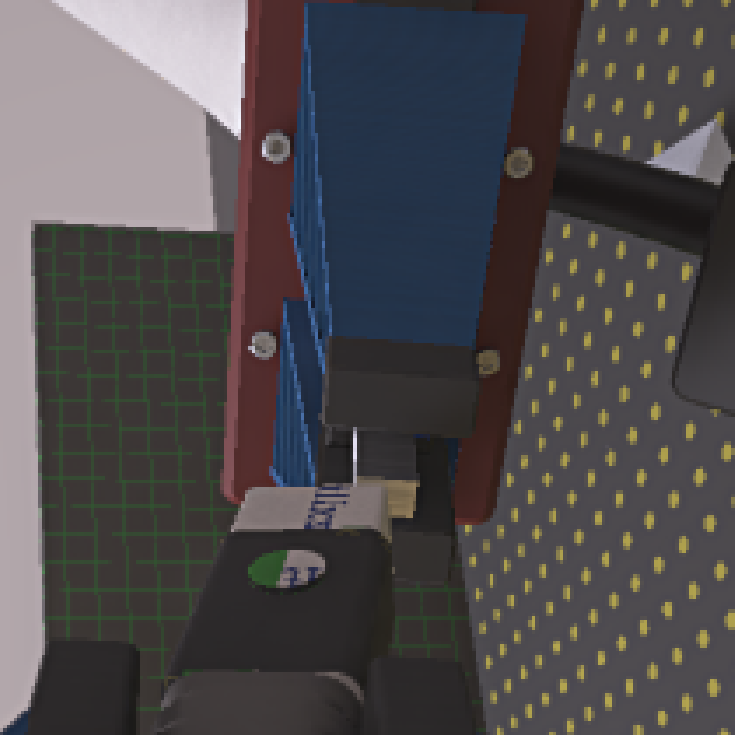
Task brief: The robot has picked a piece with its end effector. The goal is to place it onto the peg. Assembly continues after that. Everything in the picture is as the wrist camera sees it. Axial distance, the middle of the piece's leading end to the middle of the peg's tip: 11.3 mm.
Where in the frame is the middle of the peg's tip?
[384, 497]

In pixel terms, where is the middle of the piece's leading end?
[321, 537]

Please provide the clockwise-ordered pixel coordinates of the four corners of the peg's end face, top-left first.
[355, 476], [417, 481], [412, 517], [351, 512]

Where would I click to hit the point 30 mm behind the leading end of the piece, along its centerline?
[274, 698]

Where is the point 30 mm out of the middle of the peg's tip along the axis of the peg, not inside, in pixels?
[386, 639]

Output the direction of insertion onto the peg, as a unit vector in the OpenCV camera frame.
[0.10, -0.53, 0.84]

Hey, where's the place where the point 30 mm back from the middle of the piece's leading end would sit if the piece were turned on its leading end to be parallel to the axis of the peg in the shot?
[308, 700]

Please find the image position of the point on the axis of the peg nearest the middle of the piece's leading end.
[385, 544]

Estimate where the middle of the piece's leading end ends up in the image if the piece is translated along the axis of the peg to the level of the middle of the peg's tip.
[324, 490]

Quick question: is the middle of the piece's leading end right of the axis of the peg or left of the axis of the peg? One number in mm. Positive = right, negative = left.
-6.7

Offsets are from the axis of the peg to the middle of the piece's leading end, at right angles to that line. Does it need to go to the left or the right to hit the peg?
right

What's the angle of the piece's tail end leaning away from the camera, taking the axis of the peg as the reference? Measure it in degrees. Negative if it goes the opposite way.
0

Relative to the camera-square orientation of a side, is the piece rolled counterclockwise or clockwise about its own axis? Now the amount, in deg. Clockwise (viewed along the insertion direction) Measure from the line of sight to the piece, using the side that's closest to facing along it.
Counterclockwise, 19°

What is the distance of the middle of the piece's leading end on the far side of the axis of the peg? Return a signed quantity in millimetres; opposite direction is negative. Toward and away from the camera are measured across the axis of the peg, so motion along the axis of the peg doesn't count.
-0.6

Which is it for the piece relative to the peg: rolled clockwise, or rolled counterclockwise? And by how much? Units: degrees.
Counterclockwise, 9°

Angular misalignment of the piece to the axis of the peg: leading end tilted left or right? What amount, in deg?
Right, 6°
